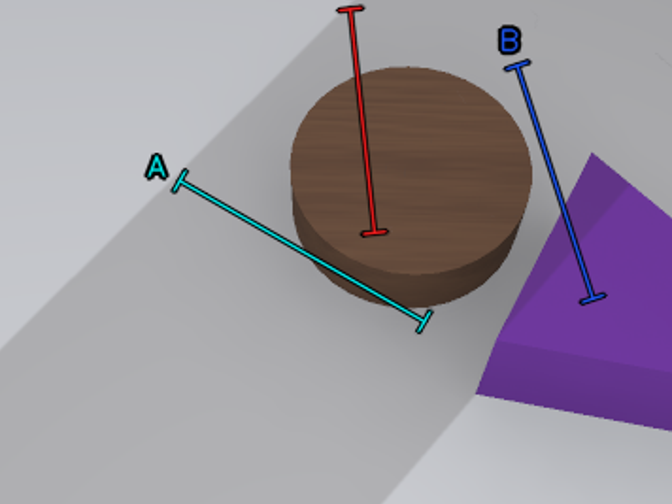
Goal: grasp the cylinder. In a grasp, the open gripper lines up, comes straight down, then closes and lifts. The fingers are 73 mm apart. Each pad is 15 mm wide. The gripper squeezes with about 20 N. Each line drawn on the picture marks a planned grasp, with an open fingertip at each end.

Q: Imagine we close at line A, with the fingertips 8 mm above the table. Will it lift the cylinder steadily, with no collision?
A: No
